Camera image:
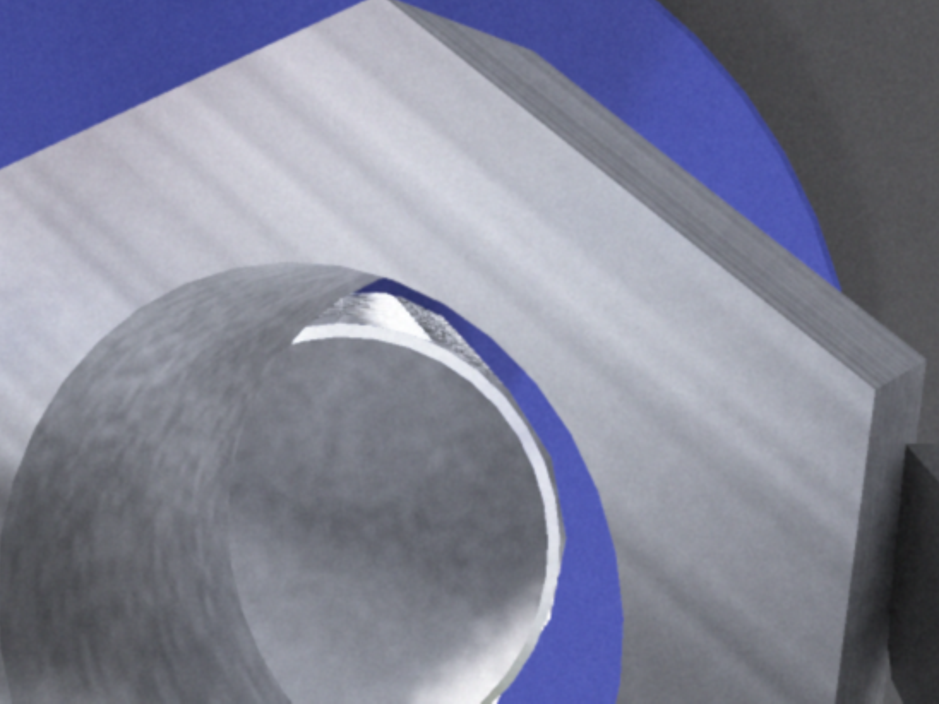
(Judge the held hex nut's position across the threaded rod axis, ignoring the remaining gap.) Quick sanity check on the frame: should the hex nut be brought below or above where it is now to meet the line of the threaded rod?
Below
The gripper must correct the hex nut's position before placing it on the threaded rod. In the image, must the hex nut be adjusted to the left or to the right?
To the left
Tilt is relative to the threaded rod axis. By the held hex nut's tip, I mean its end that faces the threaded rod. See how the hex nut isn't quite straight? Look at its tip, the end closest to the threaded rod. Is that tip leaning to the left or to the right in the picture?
Right
